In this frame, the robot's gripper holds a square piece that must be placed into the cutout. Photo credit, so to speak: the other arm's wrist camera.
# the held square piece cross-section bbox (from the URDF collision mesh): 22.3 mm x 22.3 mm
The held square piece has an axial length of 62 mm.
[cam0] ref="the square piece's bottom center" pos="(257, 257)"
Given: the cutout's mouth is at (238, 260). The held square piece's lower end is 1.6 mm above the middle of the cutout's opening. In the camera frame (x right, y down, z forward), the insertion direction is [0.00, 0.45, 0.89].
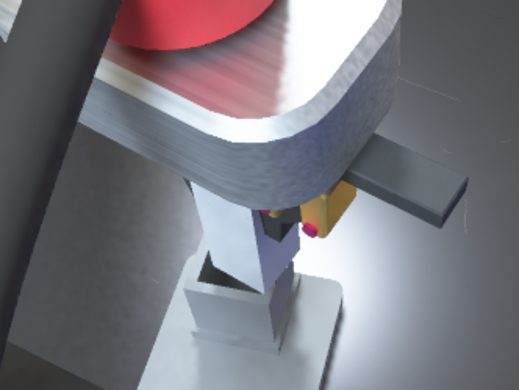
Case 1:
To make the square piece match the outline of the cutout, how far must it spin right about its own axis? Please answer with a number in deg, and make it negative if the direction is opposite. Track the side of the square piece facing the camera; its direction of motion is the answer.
20
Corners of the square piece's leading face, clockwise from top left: (249, 222), (300, 249), (264, 294), (213, 265)
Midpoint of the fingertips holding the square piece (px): (248, 202)
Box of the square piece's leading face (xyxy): [213, 222, 300, 294]
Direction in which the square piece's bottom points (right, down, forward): [0.00, 0.44, 0.90]
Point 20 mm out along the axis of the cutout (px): (230, 226)
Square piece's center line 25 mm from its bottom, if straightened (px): (249, 213)
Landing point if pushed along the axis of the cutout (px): (257, 259)
